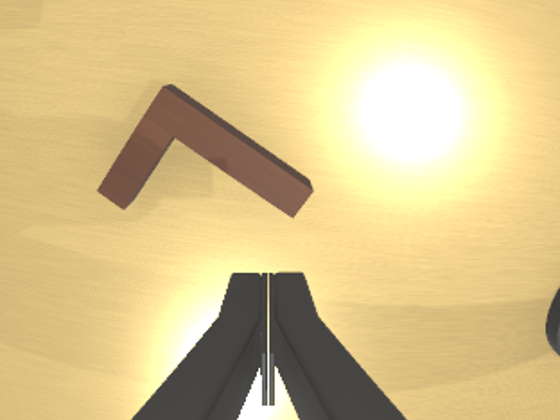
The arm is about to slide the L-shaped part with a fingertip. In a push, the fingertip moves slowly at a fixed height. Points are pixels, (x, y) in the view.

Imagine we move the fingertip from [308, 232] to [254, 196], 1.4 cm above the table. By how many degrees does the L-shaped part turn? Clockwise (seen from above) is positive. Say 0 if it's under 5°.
0
